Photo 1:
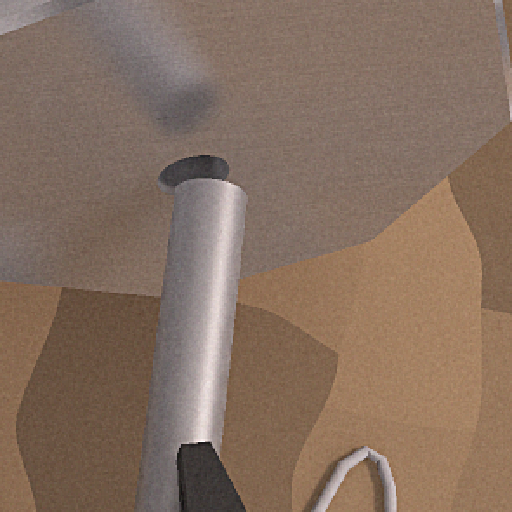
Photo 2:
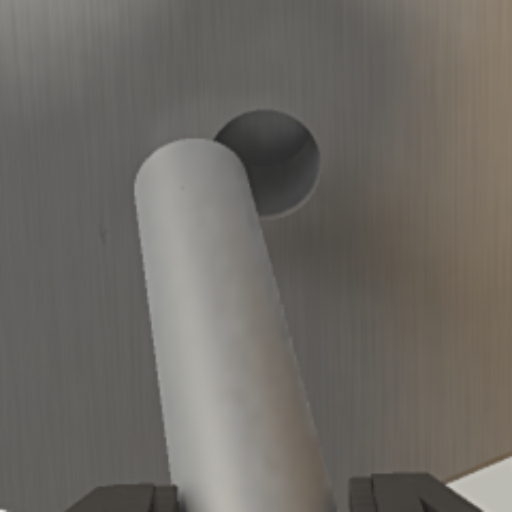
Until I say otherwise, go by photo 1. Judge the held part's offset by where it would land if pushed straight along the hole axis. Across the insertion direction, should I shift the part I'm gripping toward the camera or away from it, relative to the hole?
I should shift it away from the camera.
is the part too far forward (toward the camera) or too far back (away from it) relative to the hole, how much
too far forward, 8.5 mm
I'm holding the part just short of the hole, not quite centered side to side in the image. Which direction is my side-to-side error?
Rightward.
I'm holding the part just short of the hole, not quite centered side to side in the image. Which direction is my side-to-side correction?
Leftward.
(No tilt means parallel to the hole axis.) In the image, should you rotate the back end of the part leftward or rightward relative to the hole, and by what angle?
Rightward, 19°
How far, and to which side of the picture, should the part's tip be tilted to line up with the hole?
19° to the left
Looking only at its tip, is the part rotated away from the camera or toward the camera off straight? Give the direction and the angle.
Toward the camera, 4°
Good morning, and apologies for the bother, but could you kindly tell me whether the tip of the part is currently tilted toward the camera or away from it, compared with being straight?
Toward
